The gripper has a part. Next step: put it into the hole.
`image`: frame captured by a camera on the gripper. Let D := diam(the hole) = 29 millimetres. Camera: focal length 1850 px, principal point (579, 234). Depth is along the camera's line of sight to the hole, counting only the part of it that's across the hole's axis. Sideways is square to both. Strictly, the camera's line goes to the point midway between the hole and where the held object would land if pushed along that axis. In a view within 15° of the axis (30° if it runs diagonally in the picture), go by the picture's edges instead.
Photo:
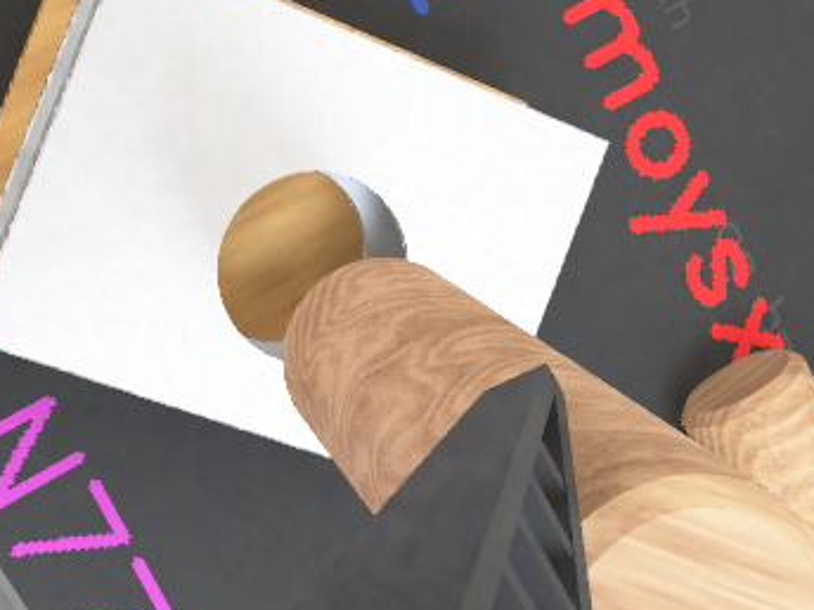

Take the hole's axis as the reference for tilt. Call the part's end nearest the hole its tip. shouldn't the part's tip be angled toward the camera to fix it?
yes

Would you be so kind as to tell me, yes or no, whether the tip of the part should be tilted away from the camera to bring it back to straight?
No

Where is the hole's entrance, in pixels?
(314, 268)

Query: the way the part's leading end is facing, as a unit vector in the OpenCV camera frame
[-0.31, -0.14, 0.94]

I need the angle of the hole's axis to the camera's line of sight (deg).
16

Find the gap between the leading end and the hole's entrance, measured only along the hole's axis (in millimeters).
39.2

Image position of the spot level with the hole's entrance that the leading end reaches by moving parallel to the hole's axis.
(303, 310)

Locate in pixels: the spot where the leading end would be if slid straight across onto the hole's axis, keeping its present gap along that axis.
(392, 304)

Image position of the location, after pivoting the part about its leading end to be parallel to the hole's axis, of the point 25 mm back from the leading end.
(439, 386)

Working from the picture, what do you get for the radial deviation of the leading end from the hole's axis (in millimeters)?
6.5
